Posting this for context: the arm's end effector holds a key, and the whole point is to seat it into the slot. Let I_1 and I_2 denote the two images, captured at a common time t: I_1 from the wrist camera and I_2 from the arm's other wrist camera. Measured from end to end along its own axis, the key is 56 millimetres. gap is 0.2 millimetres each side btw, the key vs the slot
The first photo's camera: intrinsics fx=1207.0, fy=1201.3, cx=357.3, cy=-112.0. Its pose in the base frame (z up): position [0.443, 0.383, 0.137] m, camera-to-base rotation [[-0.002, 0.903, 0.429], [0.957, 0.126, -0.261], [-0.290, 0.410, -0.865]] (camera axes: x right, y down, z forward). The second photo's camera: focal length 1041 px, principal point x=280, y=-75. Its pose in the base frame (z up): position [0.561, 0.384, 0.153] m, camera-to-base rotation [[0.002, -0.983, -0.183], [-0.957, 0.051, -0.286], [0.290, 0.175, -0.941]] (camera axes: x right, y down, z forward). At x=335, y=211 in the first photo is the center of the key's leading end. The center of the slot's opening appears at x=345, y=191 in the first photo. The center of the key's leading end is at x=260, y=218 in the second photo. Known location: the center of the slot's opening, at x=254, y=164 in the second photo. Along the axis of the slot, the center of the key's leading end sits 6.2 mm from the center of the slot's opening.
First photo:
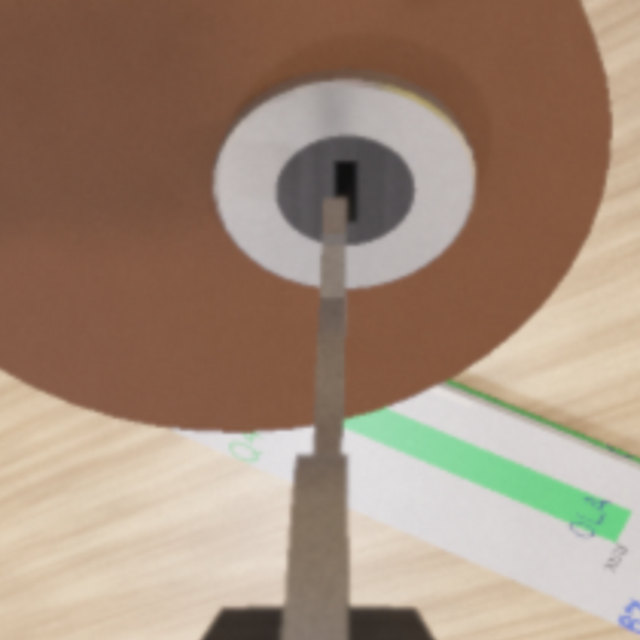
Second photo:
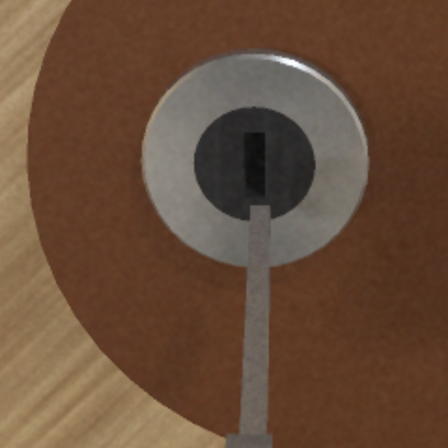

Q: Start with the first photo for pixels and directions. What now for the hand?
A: Swing the key's tail end 7.5° away from the camera, pivoting on its tip. Move the key 1 mm right and 3 mm away from the camera. Then guide it straight in.
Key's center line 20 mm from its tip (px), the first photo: x=330, y=370
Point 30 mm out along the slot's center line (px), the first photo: x=355, y=473
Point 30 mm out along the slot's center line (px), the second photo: x=232, y=322
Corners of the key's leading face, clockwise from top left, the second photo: x=251, y=209, x=270, y=209, x=270, y=226, x=251, y=226
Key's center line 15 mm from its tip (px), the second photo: x=257, y=317
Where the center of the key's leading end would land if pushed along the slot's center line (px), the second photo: x=263, y=191
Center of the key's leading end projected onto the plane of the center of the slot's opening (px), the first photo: x=334, y=166
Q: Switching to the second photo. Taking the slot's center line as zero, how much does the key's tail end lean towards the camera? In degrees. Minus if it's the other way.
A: -7.2
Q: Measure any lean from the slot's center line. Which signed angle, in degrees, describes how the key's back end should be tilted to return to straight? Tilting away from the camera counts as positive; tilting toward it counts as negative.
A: -7.2°
